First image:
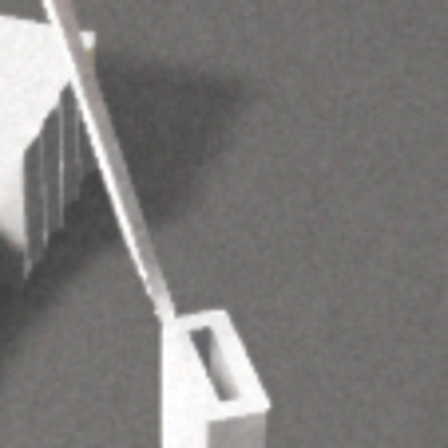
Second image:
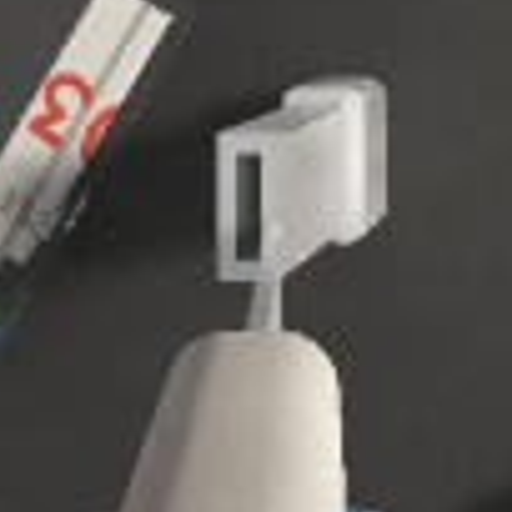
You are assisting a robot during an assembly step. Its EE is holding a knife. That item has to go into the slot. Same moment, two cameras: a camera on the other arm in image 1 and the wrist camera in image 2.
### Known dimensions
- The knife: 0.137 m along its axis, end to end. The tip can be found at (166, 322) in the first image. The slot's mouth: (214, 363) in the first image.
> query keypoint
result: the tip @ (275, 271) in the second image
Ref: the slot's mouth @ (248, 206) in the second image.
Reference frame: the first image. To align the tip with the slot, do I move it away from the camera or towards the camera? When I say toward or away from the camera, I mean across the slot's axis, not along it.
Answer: Towards
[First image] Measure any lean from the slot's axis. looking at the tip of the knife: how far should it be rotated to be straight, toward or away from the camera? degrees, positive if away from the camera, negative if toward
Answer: -4.4°
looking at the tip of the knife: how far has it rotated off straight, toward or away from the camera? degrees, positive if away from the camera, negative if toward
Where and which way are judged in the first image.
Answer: +4.4°
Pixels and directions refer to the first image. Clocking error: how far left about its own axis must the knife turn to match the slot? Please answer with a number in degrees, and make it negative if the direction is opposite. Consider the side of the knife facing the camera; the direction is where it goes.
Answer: 0.0
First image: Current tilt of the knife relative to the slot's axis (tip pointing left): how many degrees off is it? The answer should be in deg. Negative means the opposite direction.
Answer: -12.9
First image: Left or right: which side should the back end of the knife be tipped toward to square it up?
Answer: Right
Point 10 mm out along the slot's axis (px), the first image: (215, 295)
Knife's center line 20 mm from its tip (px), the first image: (122, 195)
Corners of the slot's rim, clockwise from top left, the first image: (186, 330), (210, 325), (244, 398), (219, 403)
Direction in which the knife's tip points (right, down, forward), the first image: [0.29, 0.68, 0.67]
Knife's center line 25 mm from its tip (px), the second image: (267, 322)
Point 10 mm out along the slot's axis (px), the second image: (222, 221)
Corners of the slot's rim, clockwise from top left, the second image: (236, 152), (260, 152), (259, 261), (236, 260)
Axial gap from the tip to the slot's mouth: 1.0 mm
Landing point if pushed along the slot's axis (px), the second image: (277, 269)
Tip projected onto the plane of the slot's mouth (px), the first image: (166, 329)
